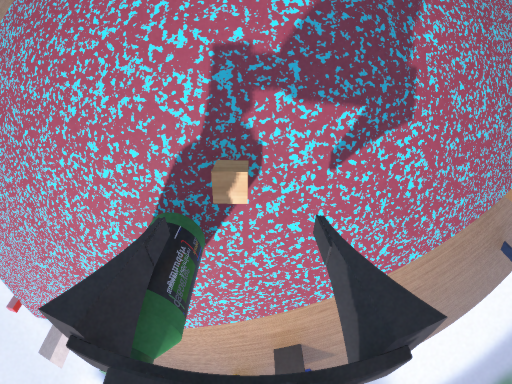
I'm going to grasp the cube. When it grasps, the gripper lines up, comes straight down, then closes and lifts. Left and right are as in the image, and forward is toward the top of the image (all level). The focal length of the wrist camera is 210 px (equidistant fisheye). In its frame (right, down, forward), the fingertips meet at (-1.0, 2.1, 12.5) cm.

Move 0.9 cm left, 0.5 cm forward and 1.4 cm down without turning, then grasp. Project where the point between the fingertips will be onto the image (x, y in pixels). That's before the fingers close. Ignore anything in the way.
(226, 206)

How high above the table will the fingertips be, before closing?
2.7 cm

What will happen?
The fingers miss it, and close on air.

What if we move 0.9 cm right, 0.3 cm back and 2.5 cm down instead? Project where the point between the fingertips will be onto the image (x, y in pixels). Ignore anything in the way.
(254, 209)

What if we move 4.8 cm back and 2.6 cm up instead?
(240, 307)

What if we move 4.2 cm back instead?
(241, 272)

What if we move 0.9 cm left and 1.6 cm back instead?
(226, 245)

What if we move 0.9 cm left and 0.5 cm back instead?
(224, 233)

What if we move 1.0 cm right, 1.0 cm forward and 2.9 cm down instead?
(255, 189)

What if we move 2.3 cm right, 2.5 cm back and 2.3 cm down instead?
(272, 235)
